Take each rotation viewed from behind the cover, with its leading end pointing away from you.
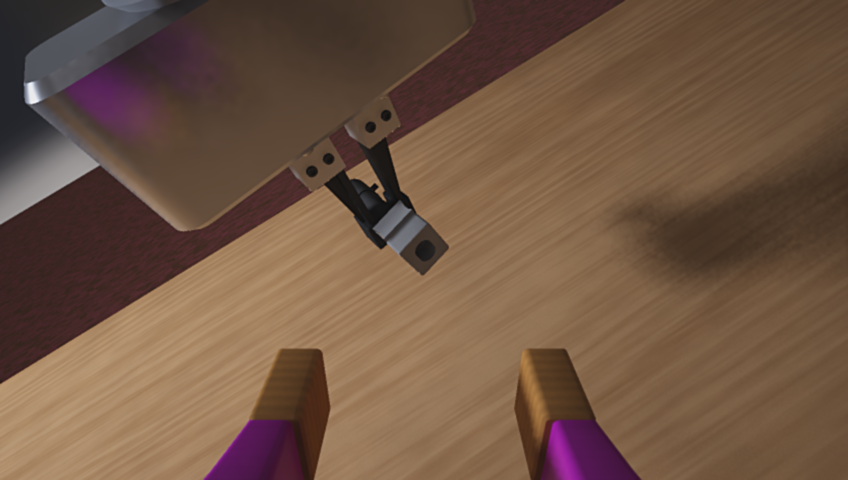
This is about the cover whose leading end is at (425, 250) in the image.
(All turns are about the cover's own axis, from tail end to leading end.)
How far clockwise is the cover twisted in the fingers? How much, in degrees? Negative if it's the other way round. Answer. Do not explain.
+11
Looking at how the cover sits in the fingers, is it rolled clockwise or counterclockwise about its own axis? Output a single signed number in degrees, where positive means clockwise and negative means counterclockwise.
+11
